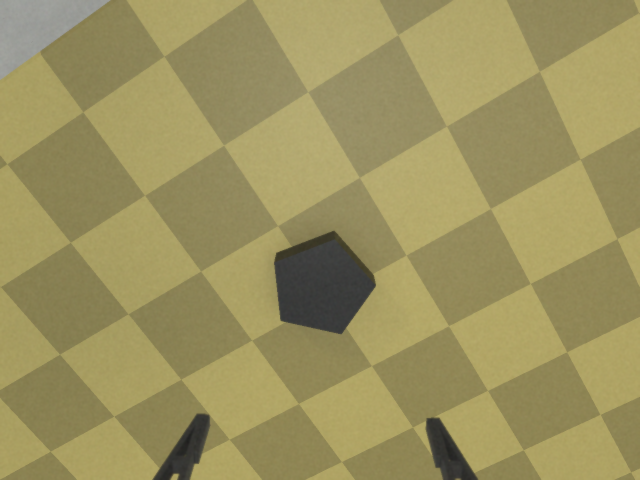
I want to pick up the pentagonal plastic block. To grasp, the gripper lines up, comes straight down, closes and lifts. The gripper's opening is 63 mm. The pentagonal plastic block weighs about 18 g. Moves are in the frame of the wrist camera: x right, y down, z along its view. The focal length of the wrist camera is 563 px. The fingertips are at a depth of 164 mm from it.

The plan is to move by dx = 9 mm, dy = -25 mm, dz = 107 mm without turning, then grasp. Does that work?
Yes

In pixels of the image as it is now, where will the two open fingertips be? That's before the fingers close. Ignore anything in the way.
[272, 297] and [402, 300]

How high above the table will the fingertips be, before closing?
7 mm

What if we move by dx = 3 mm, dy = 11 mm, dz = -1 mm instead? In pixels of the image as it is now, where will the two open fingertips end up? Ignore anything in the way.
[218, 456] and [435, 460]
